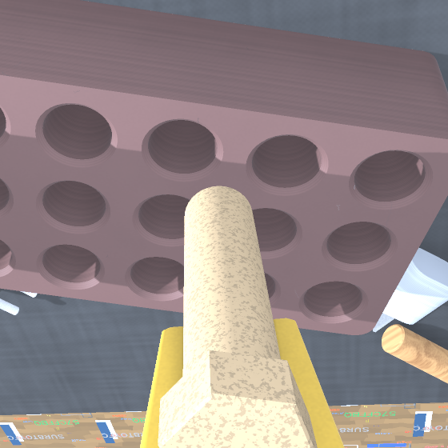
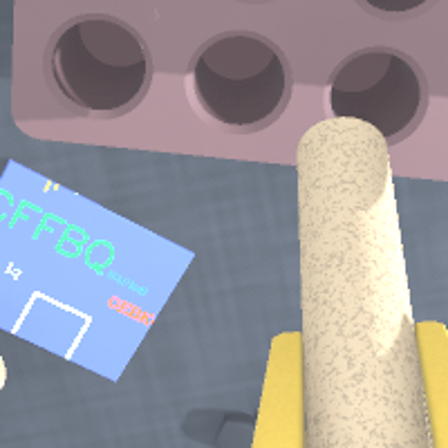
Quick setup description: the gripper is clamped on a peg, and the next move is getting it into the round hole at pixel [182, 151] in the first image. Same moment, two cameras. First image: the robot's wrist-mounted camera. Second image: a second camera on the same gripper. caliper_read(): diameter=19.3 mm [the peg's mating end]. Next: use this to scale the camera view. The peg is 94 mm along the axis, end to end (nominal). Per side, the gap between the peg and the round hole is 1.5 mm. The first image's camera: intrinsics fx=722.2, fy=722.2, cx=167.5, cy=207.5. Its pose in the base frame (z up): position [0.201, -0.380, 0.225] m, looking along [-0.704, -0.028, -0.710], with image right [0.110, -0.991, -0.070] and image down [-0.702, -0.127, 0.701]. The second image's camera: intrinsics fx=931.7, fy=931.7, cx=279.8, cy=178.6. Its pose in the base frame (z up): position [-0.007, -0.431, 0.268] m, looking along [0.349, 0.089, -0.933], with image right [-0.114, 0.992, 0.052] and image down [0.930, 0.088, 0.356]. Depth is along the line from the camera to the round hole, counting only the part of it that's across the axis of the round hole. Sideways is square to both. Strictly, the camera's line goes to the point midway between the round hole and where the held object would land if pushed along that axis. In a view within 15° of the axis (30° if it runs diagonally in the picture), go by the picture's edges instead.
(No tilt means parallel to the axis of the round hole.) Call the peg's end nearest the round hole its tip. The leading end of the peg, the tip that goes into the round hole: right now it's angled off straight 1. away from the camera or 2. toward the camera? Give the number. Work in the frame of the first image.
1

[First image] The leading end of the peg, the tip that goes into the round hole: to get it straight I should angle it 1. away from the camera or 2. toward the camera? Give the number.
2

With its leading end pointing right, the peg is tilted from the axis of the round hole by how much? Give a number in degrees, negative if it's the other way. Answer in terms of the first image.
-2.1

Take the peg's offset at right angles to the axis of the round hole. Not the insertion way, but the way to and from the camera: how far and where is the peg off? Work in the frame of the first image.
2.6 mm too close to the camera

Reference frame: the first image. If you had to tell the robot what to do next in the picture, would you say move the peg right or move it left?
I'd say move it left.
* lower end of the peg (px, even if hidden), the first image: (218, 215)
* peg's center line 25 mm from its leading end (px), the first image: (222, 257)
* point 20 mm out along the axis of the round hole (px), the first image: (178, 194)
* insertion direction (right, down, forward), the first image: [0.07, -0.70, 0.71]
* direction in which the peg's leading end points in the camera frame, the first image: [0.02, -0.42, 0.91]
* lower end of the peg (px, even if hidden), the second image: (341, 149)
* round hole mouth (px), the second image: (376, 98)
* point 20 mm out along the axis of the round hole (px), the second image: (389, 123)
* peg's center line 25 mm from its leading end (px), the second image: (348, 229)
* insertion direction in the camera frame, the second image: [-0.05, -0.36, 0.93]
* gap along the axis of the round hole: 30.2 mm
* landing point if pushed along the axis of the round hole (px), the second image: (327, 108)
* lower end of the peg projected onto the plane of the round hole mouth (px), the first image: (220, 147)
